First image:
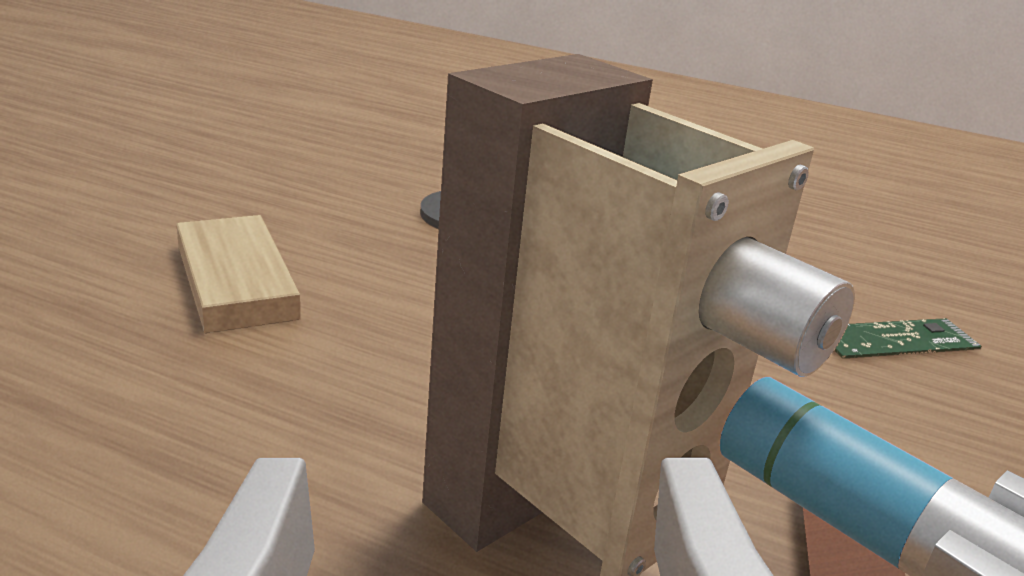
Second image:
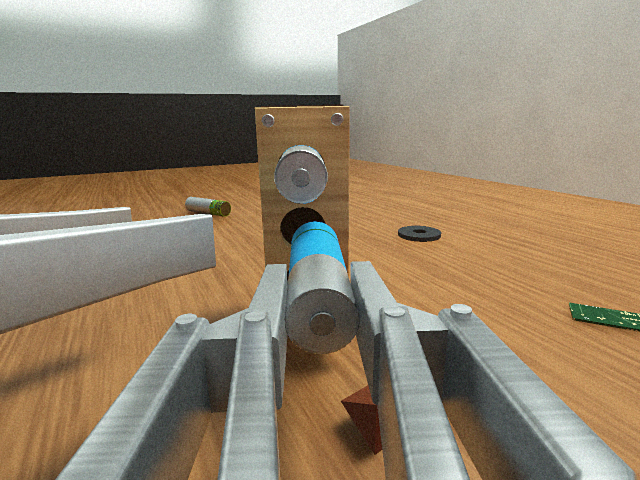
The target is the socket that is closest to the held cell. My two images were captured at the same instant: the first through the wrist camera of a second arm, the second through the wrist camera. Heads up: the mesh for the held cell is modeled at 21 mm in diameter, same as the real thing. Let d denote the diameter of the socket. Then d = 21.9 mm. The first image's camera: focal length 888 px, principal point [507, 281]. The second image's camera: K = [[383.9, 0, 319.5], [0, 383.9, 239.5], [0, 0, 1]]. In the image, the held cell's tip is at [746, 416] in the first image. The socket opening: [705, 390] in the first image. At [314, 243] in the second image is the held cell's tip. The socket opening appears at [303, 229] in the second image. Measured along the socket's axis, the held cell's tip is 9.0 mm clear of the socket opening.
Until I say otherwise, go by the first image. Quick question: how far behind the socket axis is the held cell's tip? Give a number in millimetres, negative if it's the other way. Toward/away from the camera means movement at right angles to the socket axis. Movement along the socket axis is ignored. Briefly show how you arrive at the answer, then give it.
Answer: The first image: tip at [746, 416], socket at [705, 390]
The second image: tip at [314, 243], socket at [303, 229]
Let g be the gap along the axis, d the offset away from the first image's camera, and s the offset downward in the first image
s ≈ 0.3 mm
In the first image it looks 10.9 mm out along the axis: 0.91 g + 0.41 d = 10.9
In the second image it looks 5.2 mm across the axis (right is positive): 0.82 d - 0.57 s = 5.2
Solving: g = 9.0 mm, d = 6.6 mm
So: 6.6
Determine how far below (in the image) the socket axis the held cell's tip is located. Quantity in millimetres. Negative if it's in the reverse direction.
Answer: 0.3
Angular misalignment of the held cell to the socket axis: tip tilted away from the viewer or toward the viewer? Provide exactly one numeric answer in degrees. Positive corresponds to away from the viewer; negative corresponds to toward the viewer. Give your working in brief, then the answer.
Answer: If it were straight, the held cell would be seen about 69° from end-on
It's seen about 69° from end-on
Its back end leans 69 - 69 = 0°
So: 0
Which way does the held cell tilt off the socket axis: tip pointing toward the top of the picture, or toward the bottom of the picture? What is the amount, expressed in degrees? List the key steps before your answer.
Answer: Tip at [746, 416]
30 mm back along its center line: [868, 489]
If it were straight, that would be at [868, 489]
The difference has a component of 0.0 px toward the bottom of the picture
At about 4.82 px/mm, that's 0.0 / 4.82 = 0.0 mm
Its back end leans asin(0.0 / 30) = 0° that way
So: 0 degrees
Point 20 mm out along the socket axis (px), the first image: [780, 435]
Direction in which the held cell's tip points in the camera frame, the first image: [-0.67, -0.41, 0.62]
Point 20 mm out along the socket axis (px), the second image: [303, 243]
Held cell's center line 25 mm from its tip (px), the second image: [316, 263]
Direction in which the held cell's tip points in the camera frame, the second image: [-0.04, -0.30, 0.95]
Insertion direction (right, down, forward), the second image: [-0.04, -0.30, 0.95]
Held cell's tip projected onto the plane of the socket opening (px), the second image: [314, 237]
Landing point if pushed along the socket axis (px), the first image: [714, 397]
